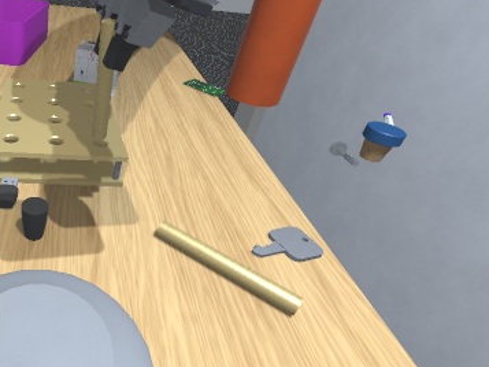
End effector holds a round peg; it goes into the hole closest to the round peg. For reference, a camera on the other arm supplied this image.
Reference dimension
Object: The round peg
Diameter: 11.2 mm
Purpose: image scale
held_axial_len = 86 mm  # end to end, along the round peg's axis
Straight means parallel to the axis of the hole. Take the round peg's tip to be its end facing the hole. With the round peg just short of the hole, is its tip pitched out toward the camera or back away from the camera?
Back away from the camera
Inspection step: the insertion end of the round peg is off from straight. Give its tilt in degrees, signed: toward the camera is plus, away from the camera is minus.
-4°
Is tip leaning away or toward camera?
away
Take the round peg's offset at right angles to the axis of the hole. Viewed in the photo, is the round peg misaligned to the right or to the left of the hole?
Left
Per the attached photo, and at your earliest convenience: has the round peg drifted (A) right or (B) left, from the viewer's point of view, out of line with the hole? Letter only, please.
B
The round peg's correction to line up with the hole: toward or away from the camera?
Away
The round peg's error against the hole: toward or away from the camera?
Toward
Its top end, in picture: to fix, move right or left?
right
